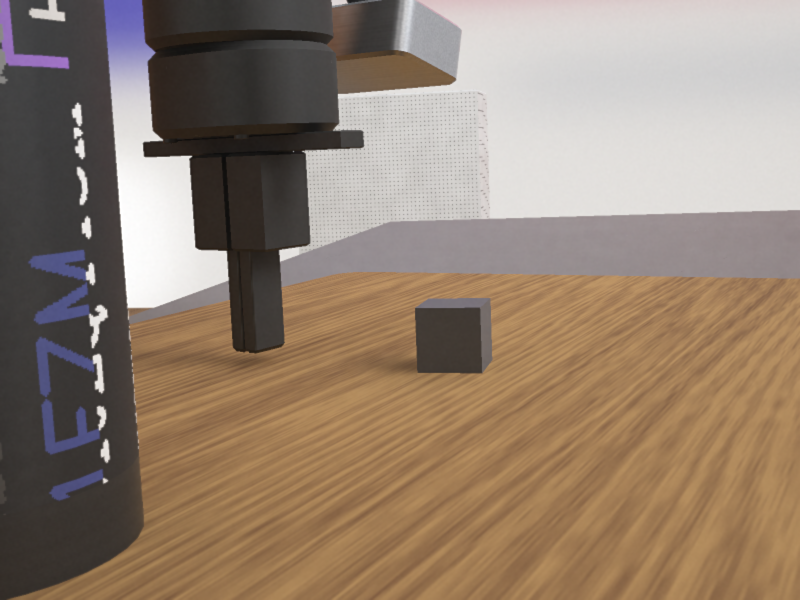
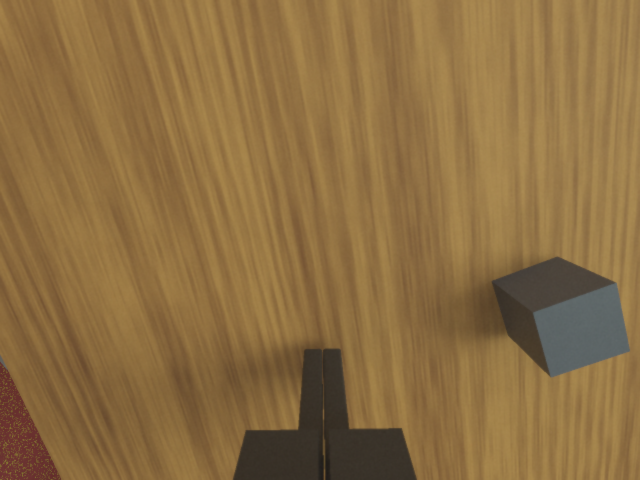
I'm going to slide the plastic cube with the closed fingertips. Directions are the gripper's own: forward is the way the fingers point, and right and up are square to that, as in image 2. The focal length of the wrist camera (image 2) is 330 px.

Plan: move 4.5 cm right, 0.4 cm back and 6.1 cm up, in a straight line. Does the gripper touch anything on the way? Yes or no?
No
